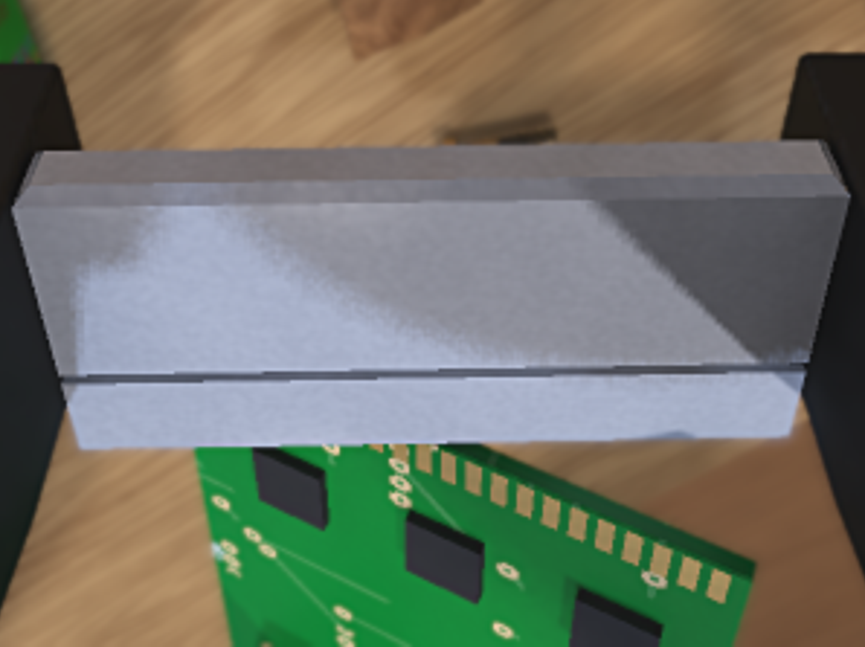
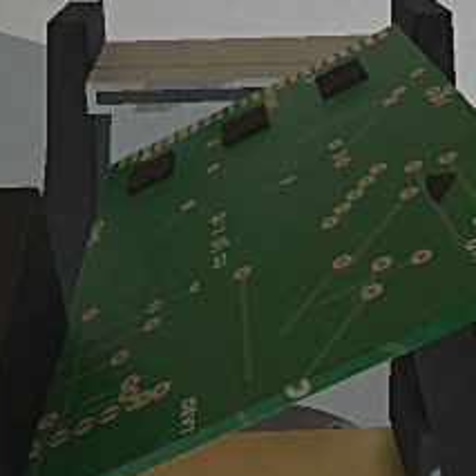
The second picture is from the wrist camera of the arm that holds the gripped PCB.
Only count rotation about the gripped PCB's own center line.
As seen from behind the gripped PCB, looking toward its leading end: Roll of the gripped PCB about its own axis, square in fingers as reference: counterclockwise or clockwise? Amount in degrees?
26 degrees counterclockwise
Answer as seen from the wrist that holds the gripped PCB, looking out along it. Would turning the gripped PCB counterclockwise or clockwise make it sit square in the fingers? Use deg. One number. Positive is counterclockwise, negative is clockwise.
-26
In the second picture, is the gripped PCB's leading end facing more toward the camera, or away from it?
away
